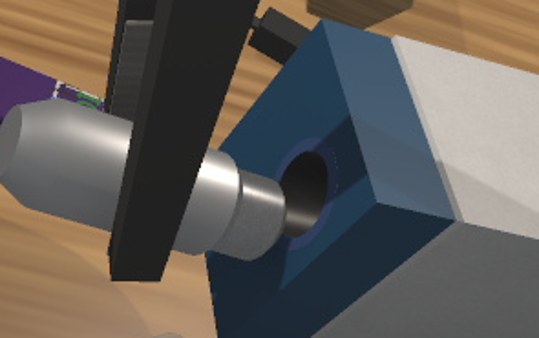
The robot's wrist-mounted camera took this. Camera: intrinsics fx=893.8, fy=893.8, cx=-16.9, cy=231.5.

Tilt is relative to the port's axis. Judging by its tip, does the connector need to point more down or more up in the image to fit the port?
up
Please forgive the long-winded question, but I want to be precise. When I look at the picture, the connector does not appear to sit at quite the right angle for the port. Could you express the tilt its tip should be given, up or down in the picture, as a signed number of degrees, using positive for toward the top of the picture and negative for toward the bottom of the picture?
+4°
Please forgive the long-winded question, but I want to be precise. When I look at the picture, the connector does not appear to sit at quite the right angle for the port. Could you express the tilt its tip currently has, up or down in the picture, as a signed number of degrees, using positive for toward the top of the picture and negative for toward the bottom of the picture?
-4°
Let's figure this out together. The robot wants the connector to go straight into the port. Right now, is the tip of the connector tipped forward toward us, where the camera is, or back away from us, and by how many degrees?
Back away from us, 4 degrees.
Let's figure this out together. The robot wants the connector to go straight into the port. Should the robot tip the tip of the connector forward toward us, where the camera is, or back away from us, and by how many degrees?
Forward toward us, 4 degrees.
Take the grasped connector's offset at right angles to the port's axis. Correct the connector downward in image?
No
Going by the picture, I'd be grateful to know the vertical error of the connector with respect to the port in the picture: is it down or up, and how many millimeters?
Down, 6.6 mm
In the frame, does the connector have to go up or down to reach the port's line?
It has to go up in the frame.
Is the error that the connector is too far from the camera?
Yes
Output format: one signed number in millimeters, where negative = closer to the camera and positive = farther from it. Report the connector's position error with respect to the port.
6.7
